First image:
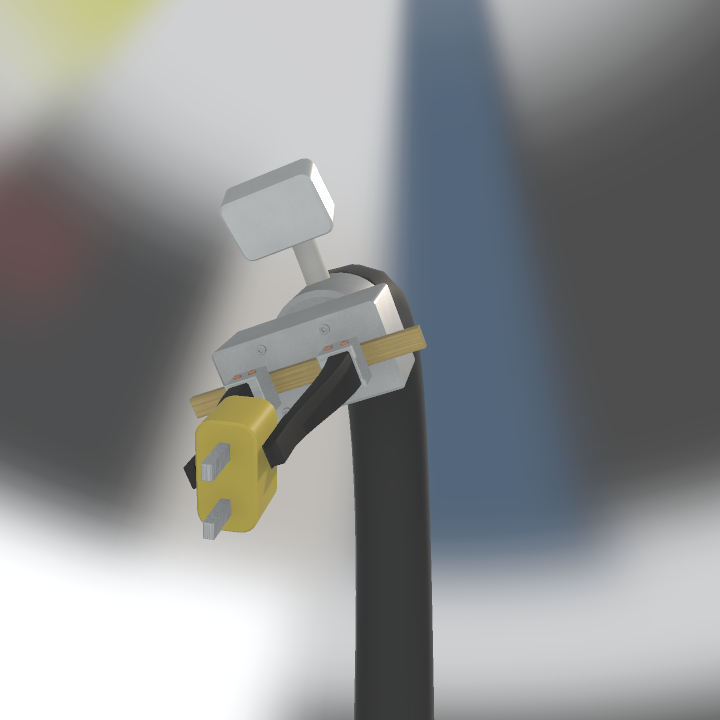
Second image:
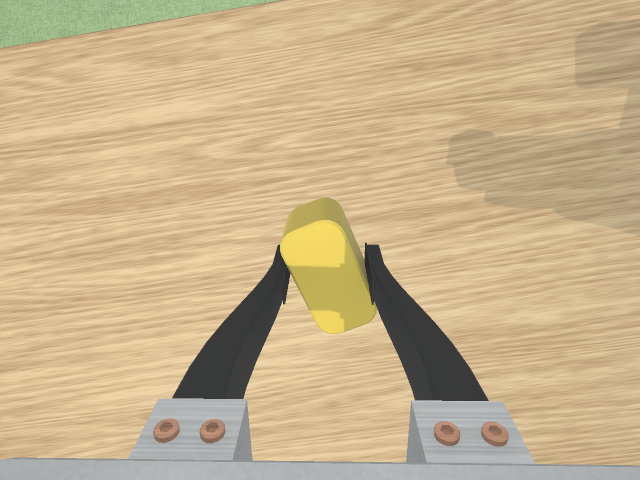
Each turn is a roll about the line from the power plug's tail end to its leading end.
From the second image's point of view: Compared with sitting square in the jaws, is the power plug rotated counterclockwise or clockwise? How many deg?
counterclockwise, 22.7°

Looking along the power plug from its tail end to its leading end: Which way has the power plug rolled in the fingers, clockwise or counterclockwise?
counterclockwise

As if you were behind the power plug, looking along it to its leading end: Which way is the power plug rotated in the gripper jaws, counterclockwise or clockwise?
counterclockwise
